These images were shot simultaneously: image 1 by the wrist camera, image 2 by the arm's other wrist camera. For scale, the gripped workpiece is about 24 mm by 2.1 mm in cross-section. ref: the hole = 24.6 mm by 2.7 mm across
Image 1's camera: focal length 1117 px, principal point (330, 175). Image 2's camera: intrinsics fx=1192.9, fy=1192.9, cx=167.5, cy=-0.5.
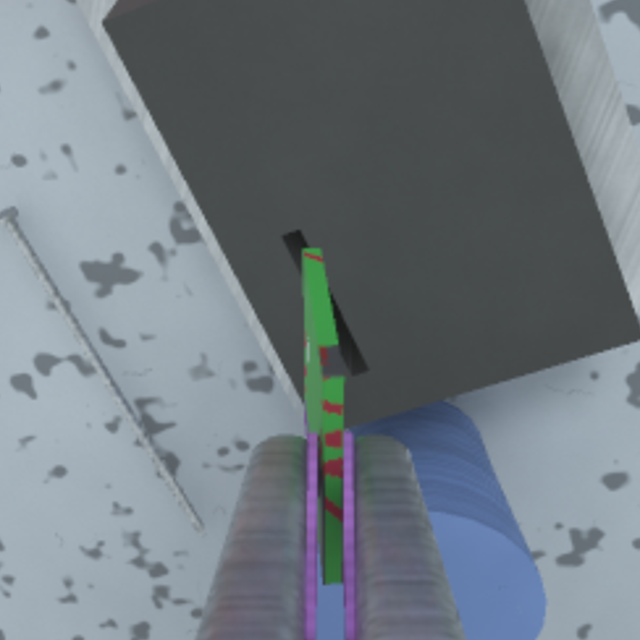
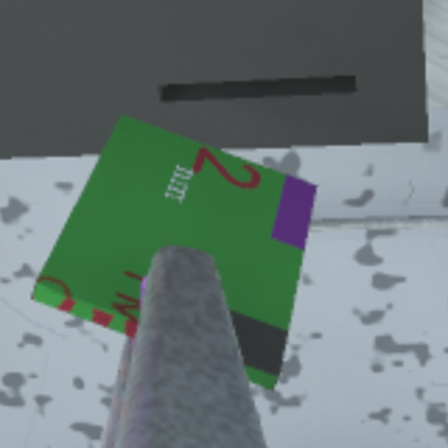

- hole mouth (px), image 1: (326, 305)
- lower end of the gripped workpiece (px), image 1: (312, 336)
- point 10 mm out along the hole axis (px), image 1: (322, 348)
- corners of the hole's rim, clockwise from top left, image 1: (281, 235), (300, 229), (369, 370), (351, 376)
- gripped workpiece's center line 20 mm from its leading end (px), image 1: (324, 420)
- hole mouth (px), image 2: (256, 88)
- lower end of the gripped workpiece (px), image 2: (216, 155)
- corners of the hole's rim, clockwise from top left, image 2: (157, 85), (355, 75), (356, 92), (160, 102)
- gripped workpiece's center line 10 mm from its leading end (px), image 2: (199, 204)
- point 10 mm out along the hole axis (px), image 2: (251, 141)
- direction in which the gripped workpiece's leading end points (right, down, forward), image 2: [0.22, -0.41, 0.89]
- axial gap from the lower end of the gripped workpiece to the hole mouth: 12.7 mm
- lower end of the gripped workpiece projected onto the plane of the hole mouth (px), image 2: (225, 88)
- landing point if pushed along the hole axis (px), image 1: (317, 282)
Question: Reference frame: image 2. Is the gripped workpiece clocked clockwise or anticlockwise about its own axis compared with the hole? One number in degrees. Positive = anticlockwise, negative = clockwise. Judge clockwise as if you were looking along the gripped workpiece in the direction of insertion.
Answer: -23
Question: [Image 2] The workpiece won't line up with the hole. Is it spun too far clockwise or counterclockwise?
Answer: It's spun 23° too far clockwise.
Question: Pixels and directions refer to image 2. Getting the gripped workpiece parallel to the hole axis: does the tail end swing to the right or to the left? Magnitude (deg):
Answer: right, 6 degrees
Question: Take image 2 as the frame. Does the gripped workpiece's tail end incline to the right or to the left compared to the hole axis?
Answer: left
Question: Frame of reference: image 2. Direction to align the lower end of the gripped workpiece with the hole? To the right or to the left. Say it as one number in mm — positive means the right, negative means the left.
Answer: +3.8
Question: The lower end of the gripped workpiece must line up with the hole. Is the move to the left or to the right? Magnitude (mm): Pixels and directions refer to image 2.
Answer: right, 3.8 mm
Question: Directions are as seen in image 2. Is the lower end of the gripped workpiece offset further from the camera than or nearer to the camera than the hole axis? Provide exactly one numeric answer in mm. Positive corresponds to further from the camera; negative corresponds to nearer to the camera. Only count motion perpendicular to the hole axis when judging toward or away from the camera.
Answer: +0.5
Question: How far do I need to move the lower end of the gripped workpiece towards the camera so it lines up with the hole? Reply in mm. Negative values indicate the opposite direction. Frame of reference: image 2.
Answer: +0.5
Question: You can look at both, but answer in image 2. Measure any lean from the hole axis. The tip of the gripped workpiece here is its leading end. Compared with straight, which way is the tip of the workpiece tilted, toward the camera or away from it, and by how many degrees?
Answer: Away from the camera, 9°
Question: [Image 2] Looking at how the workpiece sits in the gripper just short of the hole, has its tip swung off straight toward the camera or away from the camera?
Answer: Its tip has swung 9° away from the camera.
